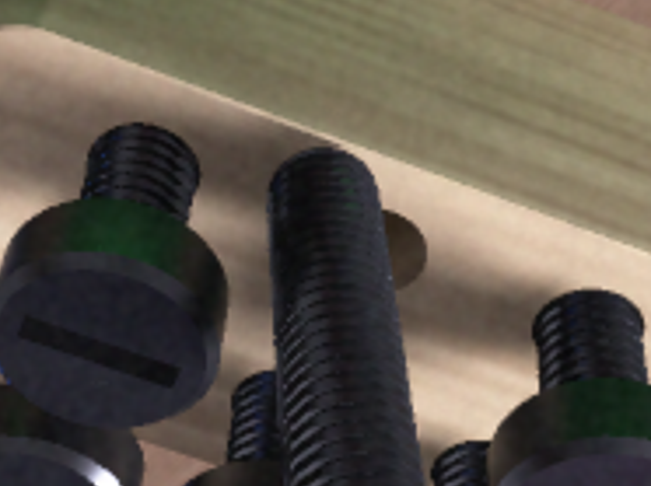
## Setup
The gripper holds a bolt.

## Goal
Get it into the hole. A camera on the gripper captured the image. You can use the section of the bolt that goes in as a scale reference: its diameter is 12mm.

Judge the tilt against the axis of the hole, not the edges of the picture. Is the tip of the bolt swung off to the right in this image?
No.

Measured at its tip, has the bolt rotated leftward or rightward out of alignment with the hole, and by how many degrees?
Leftward, 6°

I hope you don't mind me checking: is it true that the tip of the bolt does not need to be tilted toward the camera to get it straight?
No

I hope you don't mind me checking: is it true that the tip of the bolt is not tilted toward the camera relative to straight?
Yes

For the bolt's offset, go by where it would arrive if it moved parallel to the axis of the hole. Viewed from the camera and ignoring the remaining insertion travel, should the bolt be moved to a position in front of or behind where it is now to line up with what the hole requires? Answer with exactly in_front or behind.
behind

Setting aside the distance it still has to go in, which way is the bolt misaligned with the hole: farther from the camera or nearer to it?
Nearer

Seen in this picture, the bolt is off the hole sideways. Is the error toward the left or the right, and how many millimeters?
Toward the left, 6 mm
